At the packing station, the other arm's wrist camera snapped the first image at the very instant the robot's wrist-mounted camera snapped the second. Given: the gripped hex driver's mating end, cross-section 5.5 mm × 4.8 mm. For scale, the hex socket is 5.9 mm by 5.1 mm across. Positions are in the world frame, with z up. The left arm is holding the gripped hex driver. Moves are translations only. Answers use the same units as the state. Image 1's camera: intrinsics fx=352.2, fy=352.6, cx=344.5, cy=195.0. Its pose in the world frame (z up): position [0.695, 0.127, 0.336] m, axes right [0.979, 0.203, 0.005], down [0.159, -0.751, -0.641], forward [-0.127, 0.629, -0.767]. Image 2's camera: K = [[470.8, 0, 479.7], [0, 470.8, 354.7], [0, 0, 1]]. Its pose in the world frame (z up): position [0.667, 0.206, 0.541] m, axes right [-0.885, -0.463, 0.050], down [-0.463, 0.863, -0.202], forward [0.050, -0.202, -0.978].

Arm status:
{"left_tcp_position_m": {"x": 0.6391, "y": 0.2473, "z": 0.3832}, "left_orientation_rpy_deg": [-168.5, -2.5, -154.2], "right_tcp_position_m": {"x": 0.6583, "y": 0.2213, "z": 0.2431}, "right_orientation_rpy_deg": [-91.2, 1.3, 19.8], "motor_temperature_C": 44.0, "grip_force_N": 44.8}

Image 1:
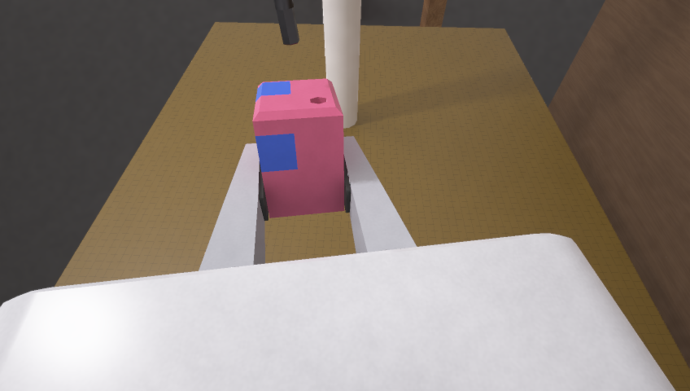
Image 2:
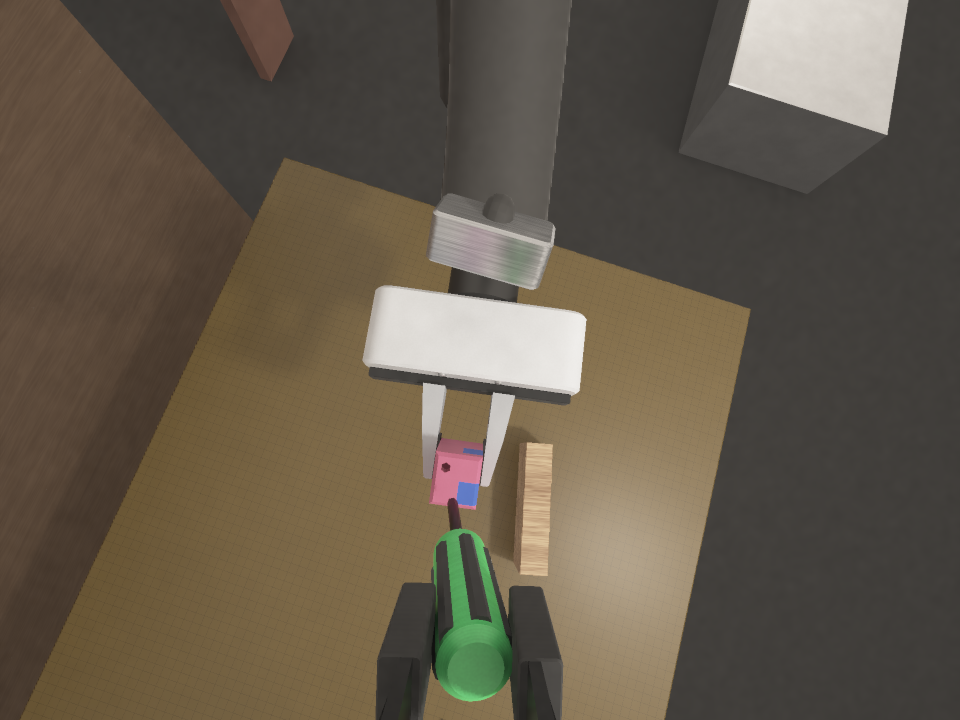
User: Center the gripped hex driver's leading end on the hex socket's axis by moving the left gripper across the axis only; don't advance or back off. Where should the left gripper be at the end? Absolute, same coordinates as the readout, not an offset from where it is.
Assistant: {"x": 0.6500, "y": 0.2367, "z": 0.3863}
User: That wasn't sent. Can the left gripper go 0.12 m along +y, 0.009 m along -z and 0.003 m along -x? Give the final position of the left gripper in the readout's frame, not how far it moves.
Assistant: {"x": 0.6361, "y": 0.3673, "z": 0.3742}
